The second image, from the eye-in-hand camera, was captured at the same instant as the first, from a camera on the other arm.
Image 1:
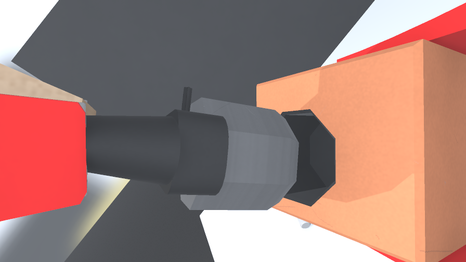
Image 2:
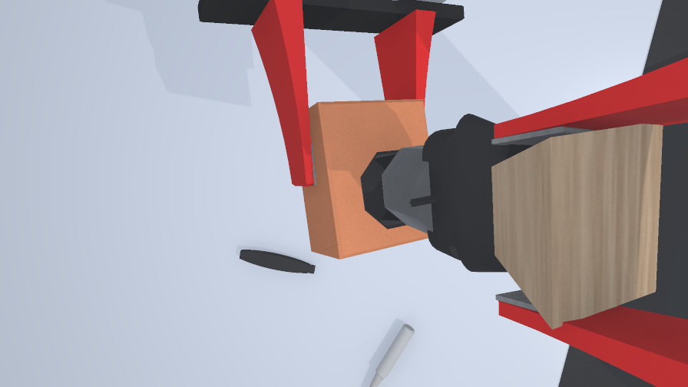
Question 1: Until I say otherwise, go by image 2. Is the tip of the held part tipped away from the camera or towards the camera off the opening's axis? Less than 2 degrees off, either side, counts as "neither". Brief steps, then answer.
Tip at (411, 183)
50 mm back along its center line: (528, 206)
If it were straight, that would be at (546, 169)
The difference has a component of 17.3 px towards the camera
At about 2.93 px/mm, that's 17.3 / 2.93 = 5.9 mm
Its back end leans asin(5.9 / 50) = 7° that way, so its tip points away from the camera
Answer: Away

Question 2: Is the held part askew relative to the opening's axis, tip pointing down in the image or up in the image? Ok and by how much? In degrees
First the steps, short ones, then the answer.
Tip at (411, 183)
50 mm back along its center line: (528, 206)
If it were straight, that would be at (546, 169)
The difference has a component of 34.8 px down in the image
At about 4.41 px/mm, that's 34.8 / 4.41 = 7.9 mm
Its back end leans asin(7.9 / 50) = 9° that way, so its tip points up in the image
Answer: Up, 9 degrees

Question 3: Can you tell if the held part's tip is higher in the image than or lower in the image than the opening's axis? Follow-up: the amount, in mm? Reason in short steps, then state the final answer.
Tip at (411, 183), opening at (395, 188)
Gap along the axis ≈ 10.3 mm
Pushed straight in, it lands at (395, 185)
Its miss has a component of 3.3 px up in the image
Scale that way ≈ 2.65 px/mm
Offset = 3.3 / 2.65 = 1.2 mm
Answer: Higher, 1.2 mm
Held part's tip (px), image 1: (273, 159)
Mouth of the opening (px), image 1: (295, 156)
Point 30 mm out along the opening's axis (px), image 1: (210, 163)
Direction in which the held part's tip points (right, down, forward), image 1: [0.93, 0.12, 0.36]
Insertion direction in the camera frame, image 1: [0.86, -0.01, 0.50]
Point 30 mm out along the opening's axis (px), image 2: (452, 183)
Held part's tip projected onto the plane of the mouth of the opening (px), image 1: (298, 156)

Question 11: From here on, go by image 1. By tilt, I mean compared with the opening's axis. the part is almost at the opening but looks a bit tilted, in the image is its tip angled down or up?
its tip is angled down.

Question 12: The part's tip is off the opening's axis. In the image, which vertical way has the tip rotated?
Down
